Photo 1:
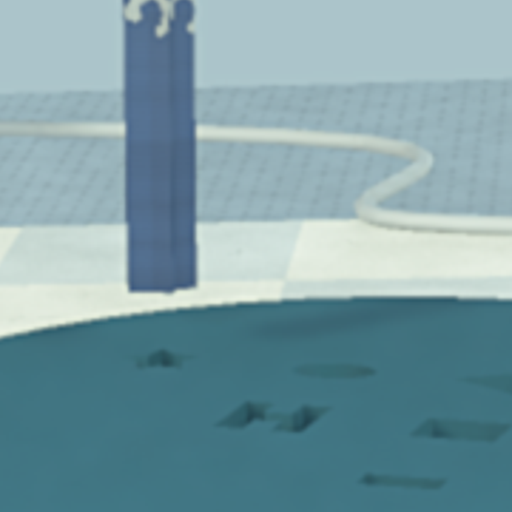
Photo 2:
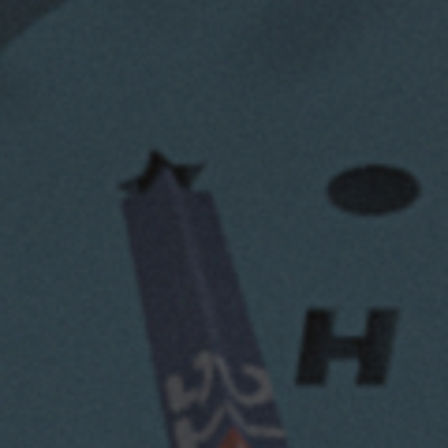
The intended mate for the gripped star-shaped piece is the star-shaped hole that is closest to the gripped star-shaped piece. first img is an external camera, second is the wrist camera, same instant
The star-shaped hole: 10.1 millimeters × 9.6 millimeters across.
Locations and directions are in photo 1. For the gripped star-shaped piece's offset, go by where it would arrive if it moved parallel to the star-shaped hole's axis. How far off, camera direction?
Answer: 3 mm too far from the camera.
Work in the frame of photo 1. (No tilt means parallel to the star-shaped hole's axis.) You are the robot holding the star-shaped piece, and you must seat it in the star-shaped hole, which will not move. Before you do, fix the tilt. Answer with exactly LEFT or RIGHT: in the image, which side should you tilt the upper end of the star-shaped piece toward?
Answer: LEFT
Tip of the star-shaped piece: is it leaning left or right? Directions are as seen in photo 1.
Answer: Left.
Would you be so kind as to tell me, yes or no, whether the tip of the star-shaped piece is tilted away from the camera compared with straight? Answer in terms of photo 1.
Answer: No
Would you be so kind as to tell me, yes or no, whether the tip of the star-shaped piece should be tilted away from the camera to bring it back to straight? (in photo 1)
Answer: Yes
